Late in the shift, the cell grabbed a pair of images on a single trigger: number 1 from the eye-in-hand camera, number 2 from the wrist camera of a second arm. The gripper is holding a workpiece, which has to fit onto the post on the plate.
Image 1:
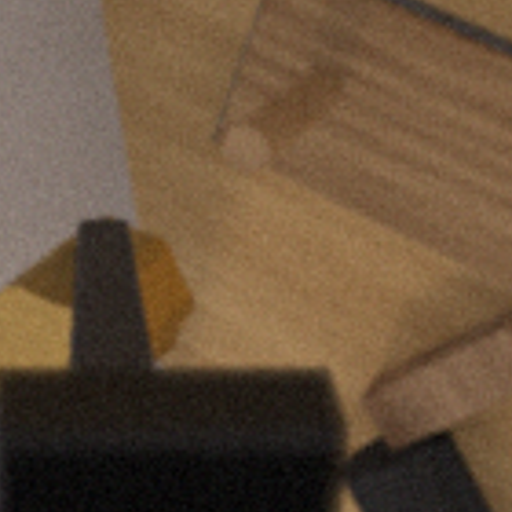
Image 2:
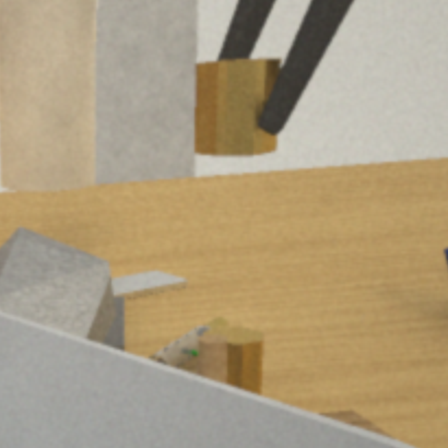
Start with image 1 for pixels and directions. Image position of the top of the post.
(245, 150)
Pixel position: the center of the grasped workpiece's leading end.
(124, 286)
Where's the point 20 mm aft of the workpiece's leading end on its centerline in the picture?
(48, 353)
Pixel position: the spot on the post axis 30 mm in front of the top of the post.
(163, 216)
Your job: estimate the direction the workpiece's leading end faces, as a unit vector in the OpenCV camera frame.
[0.49, -0.39, 0.78]
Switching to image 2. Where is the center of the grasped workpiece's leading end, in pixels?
(234, 151)
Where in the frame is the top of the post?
(212, 338)
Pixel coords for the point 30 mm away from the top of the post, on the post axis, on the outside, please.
(215, 232)
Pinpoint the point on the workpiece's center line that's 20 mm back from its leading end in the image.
(237, 72)
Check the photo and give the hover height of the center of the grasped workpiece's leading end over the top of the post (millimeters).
51.1 mm
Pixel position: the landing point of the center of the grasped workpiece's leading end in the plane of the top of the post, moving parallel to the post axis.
(229, 336)
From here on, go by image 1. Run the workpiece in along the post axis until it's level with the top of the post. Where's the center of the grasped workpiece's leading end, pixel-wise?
(272, 162)
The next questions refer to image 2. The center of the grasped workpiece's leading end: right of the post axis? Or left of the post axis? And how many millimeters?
Right, 4.3 mm
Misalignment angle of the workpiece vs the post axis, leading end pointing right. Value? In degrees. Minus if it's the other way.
-1
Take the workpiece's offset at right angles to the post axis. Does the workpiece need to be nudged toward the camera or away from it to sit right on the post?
Toward it
